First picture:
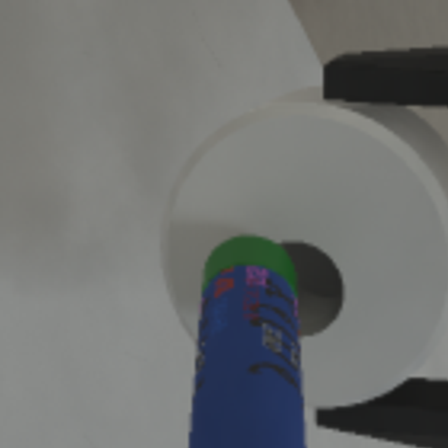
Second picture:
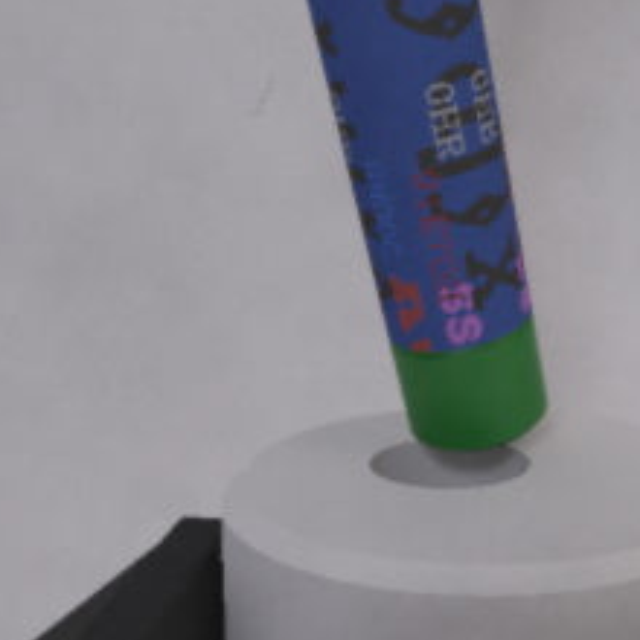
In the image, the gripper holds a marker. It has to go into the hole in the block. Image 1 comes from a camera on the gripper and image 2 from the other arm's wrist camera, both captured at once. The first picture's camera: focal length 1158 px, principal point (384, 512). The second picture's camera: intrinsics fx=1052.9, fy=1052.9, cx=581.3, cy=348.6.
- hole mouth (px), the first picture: (296, 289)
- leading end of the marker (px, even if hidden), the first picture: (249, 275)
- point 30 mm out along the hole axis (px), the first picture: (250, 343)
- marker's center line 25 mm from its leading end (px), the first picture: (248, 347)
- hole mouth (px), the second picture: (450, 461)
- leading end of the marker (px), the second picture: (480, 419)
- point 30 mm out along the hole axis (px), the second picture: (453, 170)
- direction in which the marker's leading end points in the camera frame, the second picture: [0.13, 0.89, 0.44]
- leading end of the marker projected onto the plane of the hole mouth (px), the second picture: (480, 441)
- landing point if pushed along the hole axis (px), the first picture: (253, 272)
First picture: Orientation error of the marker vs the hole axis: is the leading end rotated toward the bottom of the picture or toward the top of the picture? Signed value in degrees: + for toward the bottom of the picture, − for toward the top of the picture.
-10.4
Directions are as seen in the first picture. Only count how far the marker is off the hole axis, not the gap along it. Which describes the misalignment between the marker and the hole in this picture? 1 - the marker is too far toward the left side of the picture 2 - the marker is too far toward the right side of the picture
1
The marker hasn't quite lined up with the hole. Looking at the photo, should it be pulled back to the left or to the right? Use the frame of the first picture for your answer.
It should be pulled back to the right.
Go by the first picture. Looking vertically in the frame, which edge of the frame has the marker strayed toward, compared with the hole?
The top edge
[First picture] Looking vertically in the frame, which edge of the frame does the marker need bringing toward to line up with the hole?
The bottom edge
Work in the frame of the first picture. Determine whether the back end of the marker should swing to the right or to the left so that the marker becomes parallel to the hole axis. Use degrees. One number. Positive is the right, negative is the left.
-13.9
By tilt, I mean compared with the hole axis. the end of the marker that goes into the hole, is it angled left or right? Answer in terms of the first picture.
left
